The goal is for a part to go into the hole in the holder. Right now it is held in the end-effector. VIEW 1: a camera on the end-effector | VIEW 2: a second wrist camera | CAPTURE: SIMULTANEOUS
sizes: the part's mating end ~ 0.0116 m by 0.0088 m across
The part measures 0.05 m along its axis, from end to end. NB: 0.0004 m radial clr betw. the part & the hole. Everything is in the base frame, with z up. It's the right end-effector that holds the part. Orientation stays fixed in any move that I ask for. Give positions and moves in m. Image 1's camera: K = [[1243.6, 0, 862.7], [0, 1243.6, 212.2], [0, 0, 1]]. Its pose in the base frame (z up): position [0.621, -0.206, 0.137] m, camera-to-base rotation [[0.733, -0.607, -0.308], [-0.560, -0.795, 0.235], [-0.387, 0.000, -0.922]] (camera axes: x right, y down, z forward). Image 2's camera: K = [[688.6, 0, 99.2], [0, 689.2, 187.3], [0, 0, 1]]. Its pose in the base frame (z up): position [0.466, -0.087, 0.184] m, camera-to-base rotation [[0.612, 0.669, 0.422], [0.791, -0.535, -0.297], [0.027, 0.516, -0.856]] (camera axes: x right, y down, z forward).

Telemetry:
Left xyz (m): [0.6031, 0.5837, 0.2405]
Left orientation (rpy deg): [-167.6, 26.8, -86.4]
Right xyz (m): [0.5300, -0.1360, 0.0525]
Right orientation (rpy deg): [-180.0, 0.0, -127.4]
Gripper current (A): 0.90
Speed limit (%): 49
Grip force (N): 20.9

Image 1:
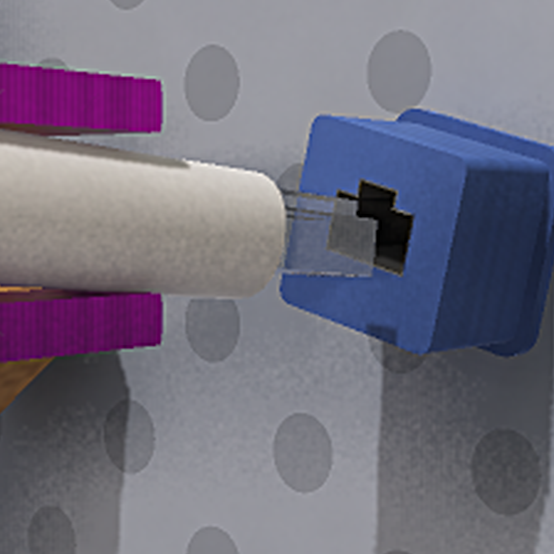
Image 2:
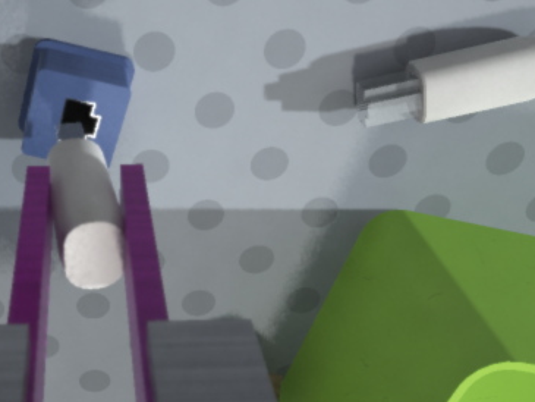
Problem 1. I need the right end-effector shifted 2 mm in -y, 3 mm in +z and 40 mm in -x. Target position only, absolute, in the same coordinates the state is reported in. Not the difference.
[0.4900, -0.1380, 0.0555]
